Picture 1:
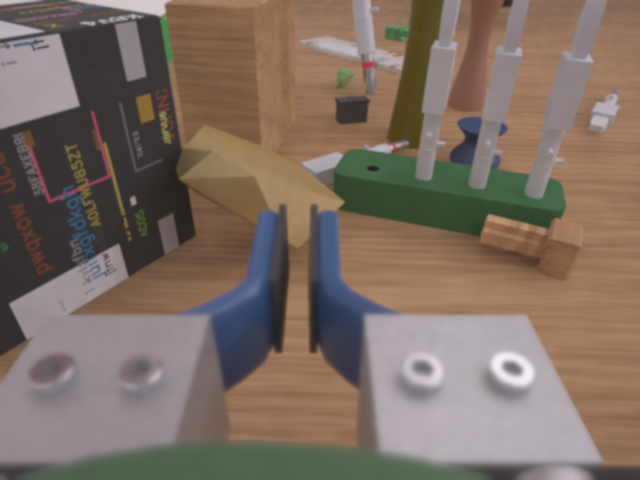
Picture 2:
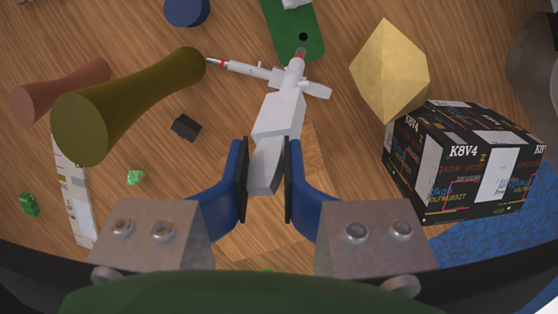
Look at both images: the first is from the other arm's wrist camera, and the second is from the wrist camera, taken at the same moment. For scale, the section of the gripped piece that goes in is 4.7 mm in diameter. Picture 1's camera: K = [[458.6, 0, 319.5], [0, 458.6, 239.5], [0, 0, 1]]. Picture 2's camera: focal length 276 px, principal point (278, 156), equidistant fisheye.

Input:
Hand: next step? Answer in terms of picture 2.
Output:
Swing the gripped piece's rear end 10 deg right and 19 deg up in the image, pivoting on its leading end. Shift the gripped piece 3.1 mm right and 5.5 mm up in the image. Then slide it straight in.
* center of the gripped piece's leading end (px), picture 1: (371, 94)
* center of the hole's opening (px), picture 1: (372, 168)
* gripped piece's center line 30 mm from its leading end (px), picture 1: (362, 13)
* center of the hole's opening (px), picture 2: (303, 36)
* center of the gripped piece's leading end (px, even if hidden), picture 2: (301, 50)
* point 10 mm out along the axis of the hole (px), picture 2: (304, 37)
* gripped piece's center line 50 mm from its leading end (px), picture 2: (283, 108)
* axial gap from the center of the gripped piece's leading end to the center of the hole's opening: 29.5 mm
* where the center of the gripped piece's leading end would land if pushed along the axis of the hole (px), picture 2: (297, 45)
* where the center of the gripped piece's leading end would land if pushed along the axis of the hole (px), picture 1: (365, 162)
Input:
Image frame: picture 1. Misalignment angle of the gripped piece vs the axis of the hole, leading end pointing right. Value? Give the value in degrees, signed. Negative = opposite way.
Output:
11
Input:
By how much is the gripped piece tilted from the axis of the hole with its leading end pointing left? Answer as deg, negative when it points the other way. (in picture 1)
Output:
-11
